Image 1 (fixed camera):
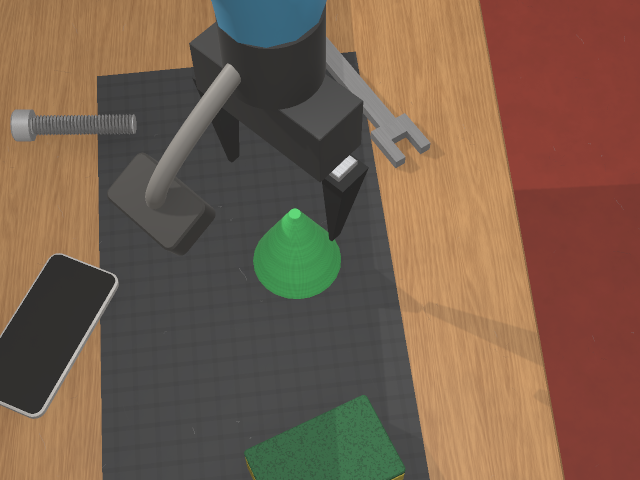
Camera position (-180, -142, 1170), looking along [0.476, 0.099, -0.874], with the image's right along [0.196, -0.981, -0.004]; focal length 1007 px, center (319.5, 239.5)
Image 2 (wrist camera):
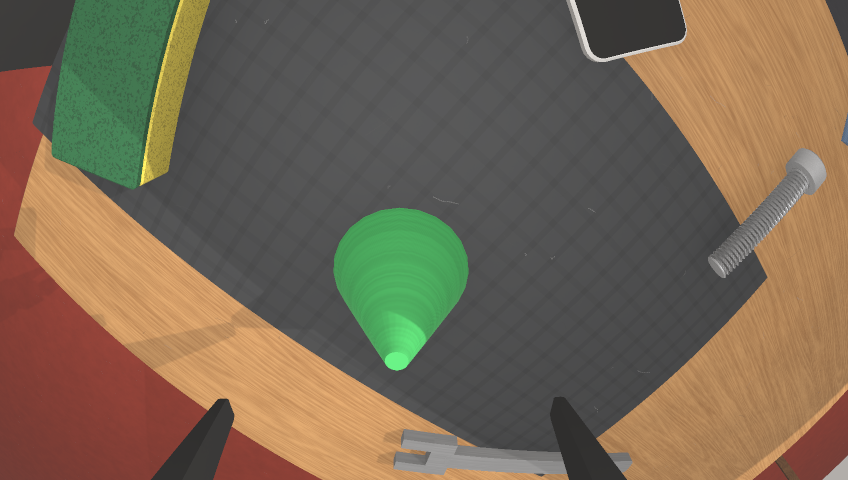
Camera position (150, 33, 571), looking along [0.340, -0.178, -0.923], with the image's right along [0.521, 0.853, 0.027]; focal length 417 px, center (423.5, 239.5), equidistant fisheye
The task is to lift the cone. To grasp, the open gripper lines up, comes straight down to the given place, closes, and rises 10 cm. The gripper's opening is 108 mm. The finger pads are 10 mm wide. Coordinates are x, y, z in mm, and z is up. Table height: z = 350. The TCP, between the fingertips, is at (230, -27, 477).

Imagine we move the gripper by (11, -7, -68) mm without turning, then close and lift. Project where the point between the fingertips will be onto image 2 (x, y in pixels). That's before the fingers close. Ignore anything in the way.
(395, 328)

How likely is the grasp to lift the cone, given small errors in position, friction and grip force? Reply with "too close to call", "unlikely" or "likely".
likely
